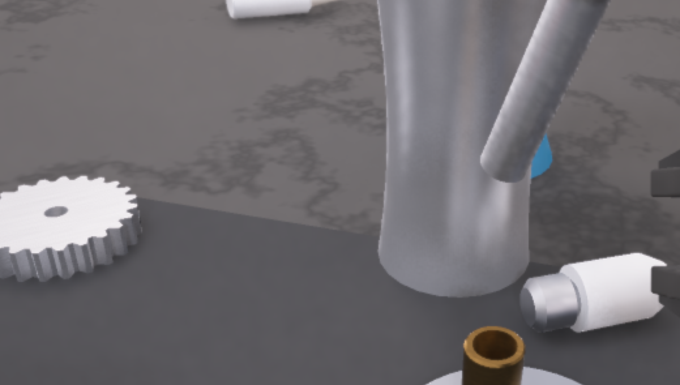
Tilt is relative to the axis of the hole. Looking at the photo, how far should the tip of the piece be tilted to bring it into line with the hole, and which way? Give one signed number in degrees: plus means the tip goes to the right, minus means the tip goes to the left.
15°
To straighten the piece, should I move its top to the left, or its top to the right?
Top to the left
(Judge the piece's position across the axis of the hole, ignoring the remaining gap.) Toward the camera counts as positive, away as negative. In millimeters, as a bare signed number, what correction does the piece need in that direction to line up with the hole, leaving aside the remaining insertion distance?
4
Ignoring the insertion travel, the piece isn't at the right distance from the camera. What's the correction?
Bring it closer to the camera.
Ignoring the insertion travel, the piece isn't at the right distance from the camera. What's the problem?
It's too far from the camera.
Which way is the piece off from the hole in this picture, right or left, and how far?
Left, 2 mm
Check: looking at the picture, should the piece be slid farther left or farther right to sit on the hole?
Farther right
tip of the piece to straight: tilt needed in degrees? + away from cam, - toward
-12°
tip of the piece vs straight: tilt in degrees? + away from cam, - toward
+12°
